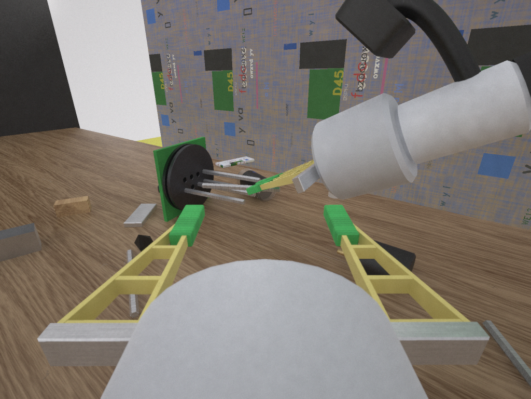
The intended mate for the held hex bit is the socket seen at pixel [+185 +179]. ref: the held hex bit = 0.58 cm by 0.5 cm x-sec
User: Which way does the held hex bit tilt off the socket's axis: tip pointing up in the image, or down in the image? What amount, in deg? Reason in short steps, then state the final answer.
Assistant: Tip at [202, 185]
50 mm back along its center line: [248, 187]
If it were straight, that would be at [243, 193]
The difference has a component of 6.0 px up in the image
At about 0.99 px/mm, that's 6.0 / 0.99 = 6.1 mm
Its back end leans asin(6.1 / 50) = 7° that way, so its tip points down in the image
Answer: 7 deg down
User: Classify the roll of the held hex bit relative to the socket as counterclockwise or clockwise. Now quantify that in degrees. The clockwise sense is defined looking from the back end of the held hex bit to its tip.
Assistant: Can't tell exactly from this view: somewhere between 27 deg clockwise and 41 deg counterclockwise. A closer look or another angle would help.
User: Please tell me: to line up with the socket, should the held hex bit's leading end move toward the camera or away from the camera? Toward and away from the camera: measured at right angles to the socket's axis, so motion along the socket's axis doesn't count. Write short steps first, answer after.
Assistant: Tip at [202, 185], socket at [185, 179]
Gap along the axis ≈ 28.6 mm
Pushed straight in, it lands at [182, 181]
Its miss has a component of 2.8 px toward the camera
Scale that way ≈ 0.6 px/mm
Offset = 2.8 / 0.6 = 4.7 mm
Answer: Away
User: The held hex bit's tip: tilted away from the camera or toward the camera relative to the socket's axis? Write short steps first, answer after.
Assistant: If it were straight, the held hex bit would be seen about 54° from end-on
It's seen about 67° from end-on
Its back end leans 67 - 54 = 13° away from the camera, so its tip points toward the camera
Answer: Toward
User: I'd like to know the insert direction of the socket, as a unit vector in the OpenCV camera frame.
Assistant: [-0.90, -0.17, 0.40]
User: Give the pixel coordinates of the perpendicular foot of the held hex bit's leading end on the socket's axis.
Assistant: [205, 183]
